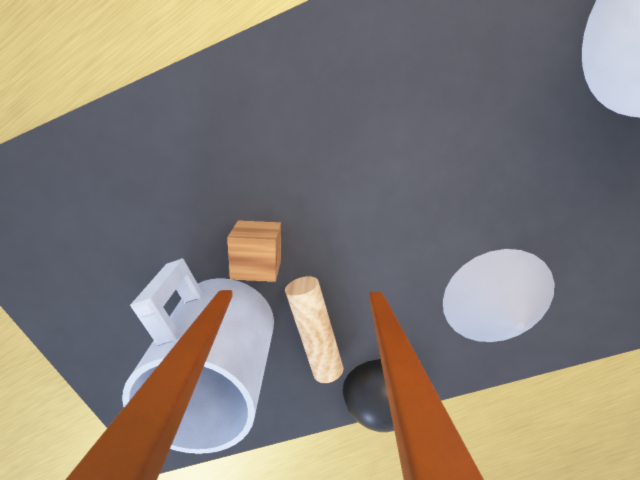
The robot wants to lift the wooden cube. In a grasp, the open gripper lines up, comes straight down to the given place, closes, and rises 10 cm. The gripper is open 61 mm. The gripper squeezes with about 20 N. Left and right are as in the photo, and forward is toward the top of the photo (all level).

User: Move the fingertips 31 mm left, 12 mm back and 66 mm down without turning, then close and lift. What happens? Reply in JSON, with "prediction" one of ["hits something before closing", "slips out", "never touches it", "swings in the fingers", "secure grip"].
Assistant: {"prediction": "secure grip"}

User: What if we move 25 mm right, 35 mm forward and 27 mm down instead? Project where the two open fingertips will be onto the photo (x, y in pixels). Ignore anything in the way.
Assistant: (290, 200) and (419, 201)

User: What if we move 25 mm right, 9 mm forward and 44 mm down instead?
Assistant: (295, 236) and (407, 237)

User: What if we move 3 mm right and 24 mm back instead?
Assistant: (244, 336) and (373, 338)

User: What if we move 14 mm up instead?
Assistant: (225, 311) and (374, 313)

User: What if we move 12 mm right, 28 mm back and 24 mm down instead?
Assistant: (270, 314) and (384, 316)

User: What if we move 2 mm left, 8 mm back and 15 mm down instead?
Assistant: (238, 291) and (362, 293)

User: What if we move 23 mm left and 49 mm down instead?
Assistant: (213, 247) and (320, 248)

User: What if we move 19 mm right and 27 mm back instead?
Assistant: (278, 342) and (407, 344)
